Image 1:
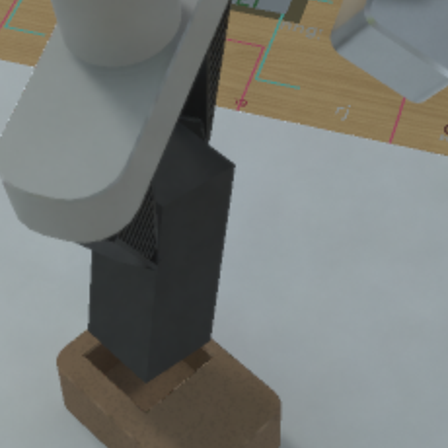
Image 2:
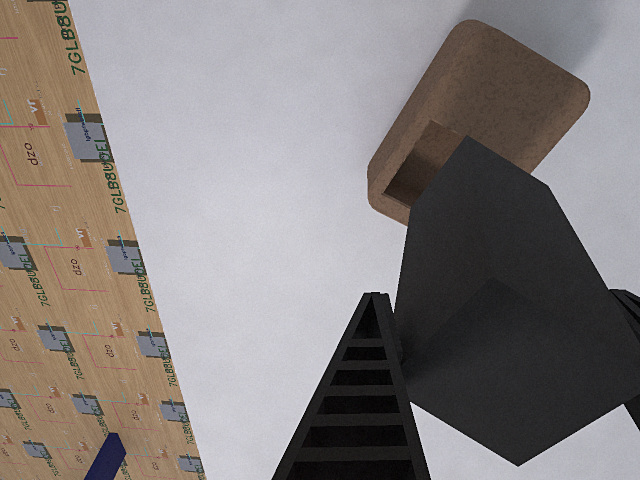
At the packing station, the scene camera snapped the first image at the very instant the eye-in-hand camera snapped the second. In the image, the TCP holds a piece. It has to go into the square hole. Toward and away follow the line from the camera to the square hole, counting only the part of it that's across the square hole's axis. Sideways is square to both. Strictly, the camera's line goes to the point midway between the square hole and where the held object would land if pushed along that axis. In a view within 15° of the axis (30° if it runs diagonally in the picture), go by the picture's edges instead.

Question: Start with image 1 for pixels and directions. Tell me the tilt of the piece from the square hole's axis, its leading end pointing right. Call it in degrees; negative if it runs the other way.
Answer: -7
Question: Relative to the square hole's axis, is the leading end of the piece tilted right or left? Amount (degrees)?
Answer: Left, 7°
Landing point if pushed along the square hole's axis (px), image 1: [152, 372]
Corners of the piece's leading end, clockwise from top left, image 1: [87, 330], [152, 290], [210, 341], [145, 383]
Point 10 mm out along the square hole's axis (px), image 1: [147, 343]
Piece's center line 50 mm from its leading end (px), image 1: [156, 255]
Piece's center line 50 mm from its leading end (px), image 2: [485, 257]
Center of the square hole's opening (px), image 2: [443, 178]
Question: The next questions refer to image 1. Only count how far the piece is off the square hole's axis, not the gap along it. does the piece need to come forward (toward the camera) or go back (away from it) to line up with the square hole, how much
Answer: back, 9 mm
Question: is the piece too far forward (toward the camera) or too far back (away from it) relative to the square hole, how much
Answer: too far forward, 9 mm
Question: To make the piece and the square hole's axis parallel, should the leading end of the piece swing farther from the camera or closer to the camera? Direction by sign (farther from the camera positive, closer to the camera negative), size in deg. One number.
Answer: 7
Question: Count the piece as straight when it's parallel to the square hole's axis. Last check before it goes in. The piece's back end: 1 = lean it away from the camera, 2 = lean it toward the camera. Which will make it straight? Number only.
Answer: 2
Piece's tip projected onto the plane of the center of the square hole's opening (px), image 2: [461, 169]
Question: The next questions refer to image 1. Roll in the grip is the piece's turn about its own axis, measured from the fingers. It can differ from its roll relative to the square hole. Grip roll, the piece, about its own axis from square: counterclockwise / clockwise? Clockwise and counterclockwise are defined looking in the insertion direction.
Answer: Clockwise
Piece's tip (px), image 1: [149, 335]
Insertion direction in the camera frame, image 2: [0.11, -0.54, 0.83]
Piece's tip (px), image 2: [475, 197]
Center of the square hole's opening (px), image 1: [148, 355]
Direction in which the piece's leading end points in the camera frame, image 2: [0.26, -0.47, 0.84]
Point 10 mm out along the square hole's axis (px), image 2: [446, 187]
